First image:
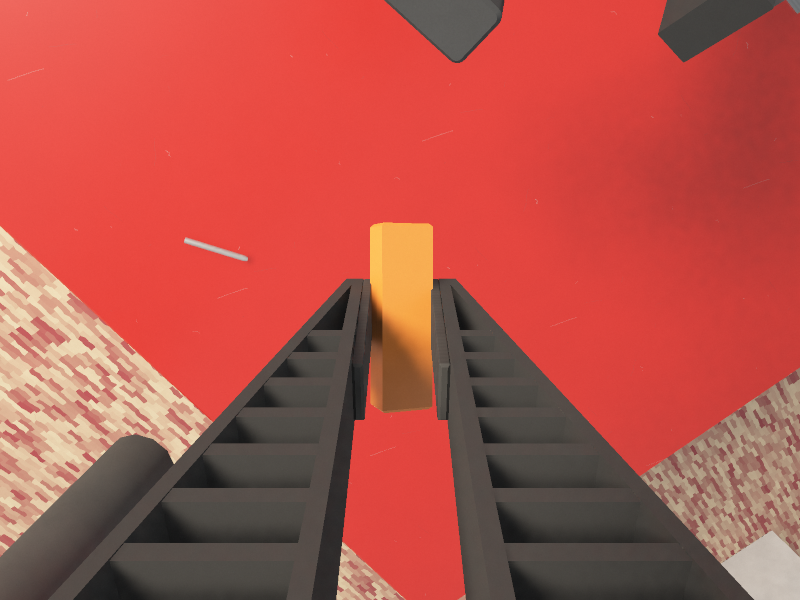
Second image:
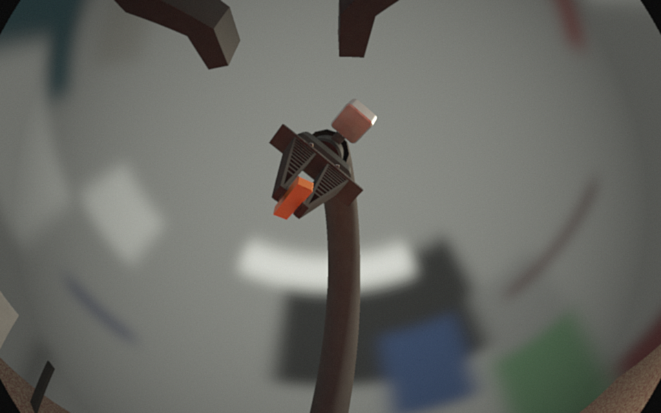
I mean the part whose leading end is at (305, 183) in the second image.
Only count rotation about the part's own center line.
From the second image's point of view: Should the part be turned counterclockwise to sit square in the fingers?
no
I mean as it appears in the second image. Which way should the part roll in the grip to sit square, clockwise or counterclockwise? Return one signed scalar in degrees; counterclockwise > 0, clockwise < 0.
-21
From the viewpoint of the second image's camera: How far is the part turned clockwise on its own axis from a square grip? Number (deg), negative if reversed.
-21
